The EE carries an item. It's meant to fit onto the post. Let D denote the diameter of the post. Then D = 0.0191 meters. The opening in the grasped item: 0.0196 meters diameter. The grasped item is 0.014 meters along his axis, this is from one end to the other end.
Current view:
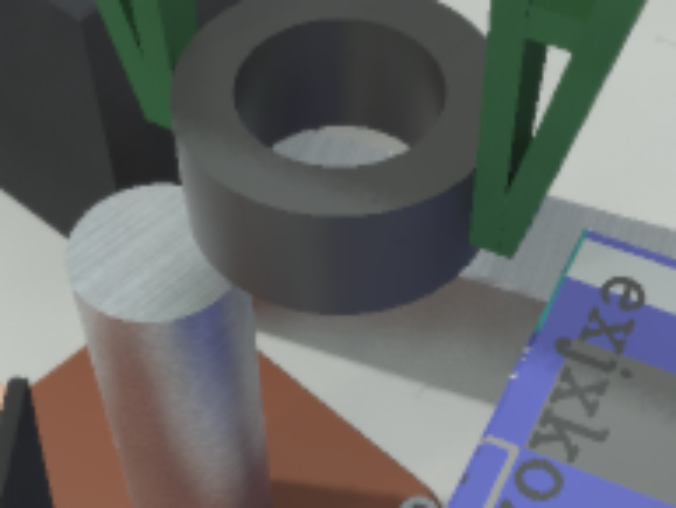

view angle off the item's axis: 43°
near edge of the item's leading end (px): x=359, y=316
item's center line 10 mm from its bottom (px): x=340, y=121
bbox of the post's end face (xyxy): [65, 184, 245, 321]
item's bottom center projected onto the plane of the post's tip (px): x=341, y=245
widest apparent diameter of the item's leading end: 309 px
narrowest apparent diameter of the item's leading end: 228 px
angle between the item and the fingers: 0°
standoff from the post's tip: 7.7 mm
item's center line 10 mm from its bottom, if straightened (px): x=340, y=121
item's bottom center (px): x=340, y=195
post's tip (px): x=155, y=250

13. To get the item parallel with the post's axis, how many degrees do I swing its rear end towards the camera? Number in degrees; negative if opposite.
0
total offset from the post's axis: 19.5 mm
